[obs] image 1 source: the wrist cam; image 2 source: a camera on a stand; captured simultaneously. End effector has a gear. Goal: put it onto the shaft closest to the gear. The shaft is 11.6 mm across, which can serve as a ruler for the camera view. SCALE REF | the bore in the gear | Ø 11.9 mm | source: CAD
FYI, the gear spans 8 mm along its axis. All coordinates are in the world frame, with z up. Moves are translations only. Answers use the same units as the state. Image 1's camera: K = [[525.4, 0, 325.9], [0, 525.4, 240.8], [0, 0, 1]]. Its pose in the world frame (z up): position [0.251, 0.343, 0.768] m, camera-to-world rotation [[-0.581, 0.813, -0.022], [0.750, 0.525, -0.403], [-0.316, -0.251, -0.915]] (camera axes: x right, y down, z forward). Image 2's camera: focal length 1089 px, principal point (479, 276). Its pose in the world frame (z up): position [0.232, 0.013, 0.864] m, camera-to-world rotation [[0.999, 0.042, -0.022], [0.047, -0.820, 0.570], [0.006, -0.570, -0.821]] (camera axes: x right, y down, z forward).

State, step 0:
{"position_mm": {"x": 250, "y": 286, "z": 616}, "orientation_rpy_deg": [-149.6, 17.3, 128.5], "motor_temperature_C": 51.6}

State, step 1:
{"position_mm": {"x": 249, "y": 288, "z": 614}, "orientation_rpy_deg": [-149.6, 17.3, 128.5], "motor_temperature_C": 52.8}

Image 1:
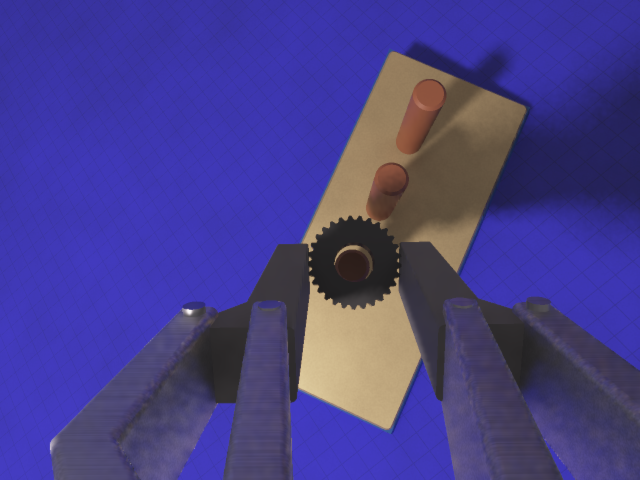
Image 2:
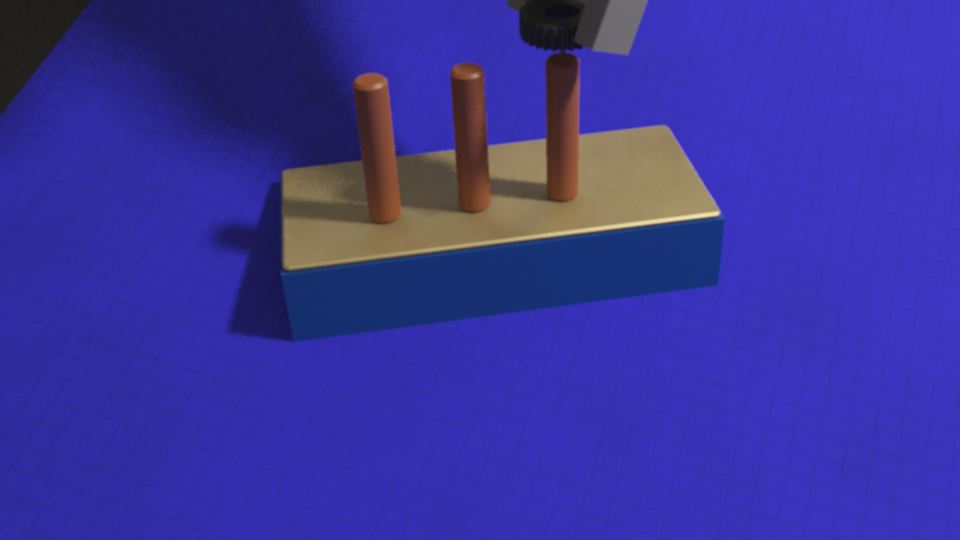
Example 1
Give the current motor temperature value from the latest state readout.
52.8 C
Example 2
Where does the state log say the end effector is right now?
{"x": 249, "y": 288, "z": 614}
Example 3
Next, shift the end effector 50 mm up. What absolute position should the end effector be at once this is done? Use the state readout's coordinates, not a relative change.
{"x": 249, "y": 288, "z": 664}
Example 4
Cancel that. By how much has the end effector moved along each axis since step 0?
{"x": -1, "y": 2, "z": -2}
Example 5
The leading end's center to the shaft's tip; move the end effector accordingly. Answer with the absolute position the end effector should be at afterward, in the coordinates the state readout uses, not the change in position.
{"x": 250, "y": 285, "z": 606}
